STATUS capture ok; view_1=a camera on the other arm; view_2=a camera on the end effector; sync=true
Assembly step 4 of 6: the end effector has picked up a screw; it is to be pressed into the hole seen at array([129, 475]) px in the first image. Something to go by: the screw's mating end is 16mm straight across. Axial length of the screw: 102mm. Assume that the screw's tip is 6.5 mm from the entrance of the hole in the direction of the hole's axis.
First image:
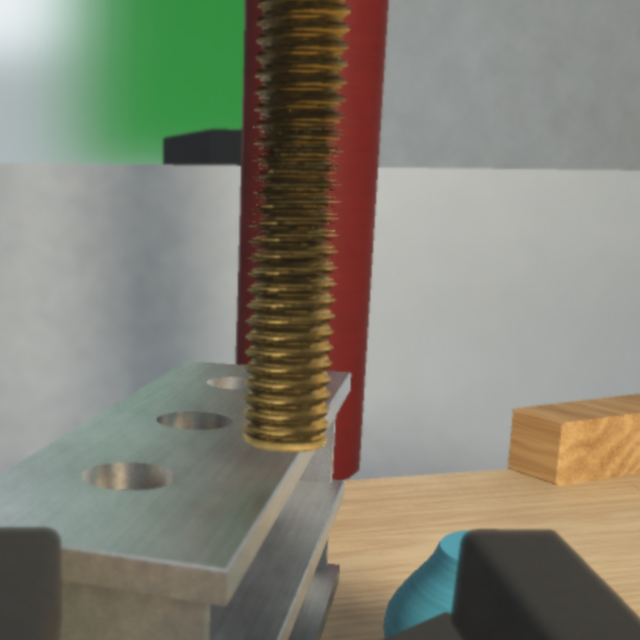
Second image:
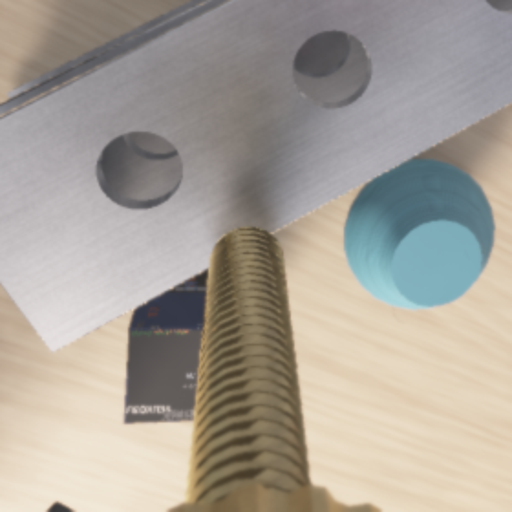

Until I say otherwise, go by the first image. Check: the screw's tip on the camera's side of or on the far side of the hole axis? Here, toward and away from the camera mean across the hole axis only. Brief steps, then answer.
The first image: tip at (284, 441), hole at (129, 475)
The second image: tip at (247, 258), hole at (140, 170)
Let g be the gap along the axis, d the offset away from the first image's camera, and s the offset to the right in the first image
s ≈ 28.6 mm
In the first image it looks 6.7 mm out along the axis: 0.96 g + 0.3 d - 0.03 s = 6.7
In the second image it looks 10.2 mm out along the axis: 0.35 g - 0.85 d + 0.4 s = 10.2
Solving: g = 6.6 mm, d = 4.2 mm
Answer: Far side
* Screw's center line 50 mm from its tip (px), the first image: (296, 165)
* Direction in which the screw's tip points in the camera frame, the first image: [-0.01, 0.98, 0.20]
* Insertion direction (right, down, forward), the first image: [-0.01, 0.98, 0.20]
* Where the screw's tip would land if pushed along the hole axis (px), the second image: (246, 245)
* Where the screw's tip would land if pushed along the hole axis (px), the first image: (283, 475)
